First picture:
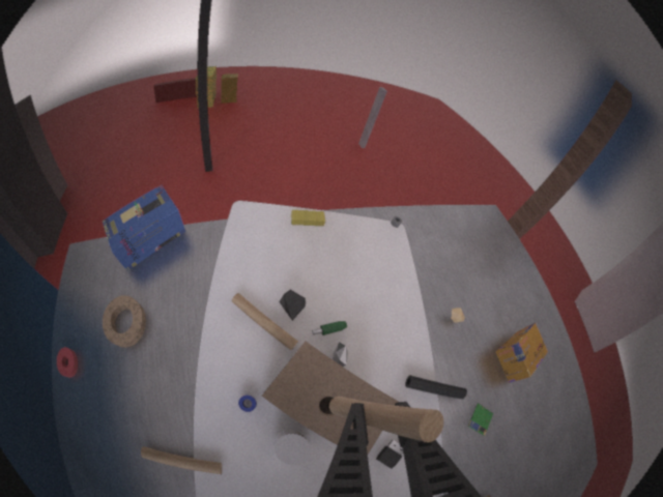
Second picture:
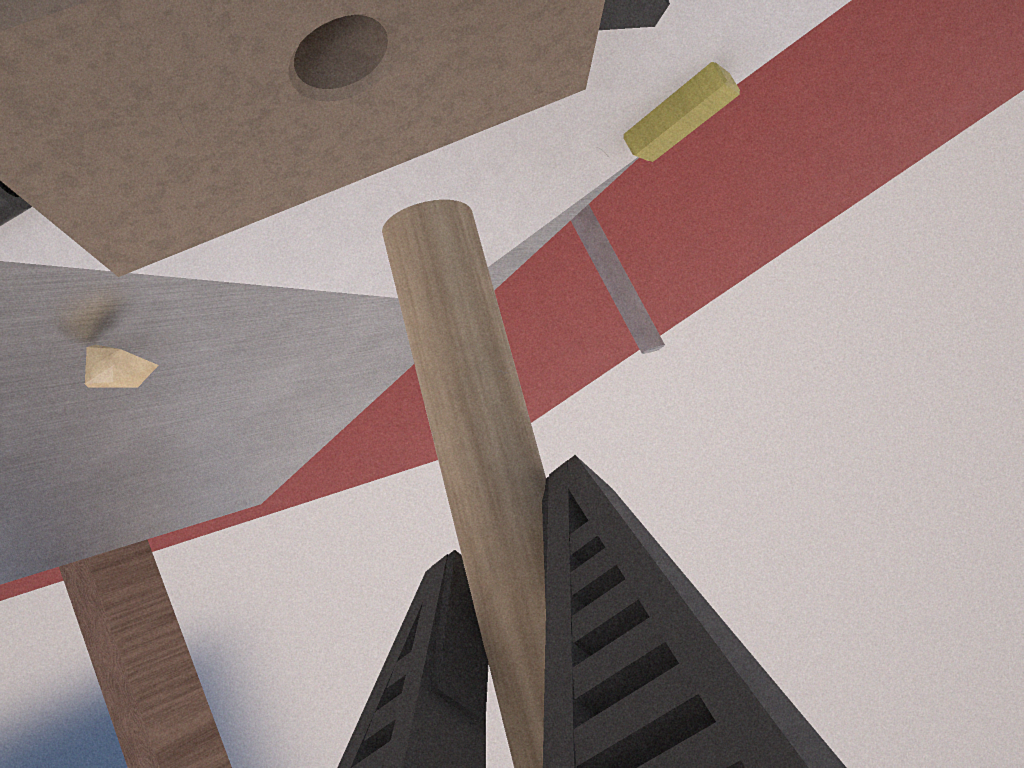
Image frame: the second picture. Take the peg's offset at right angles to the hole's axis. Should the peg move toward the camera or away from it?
toward
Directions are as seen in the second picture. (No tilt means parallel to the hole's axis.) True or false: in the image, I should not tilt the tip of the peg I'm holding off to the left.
False
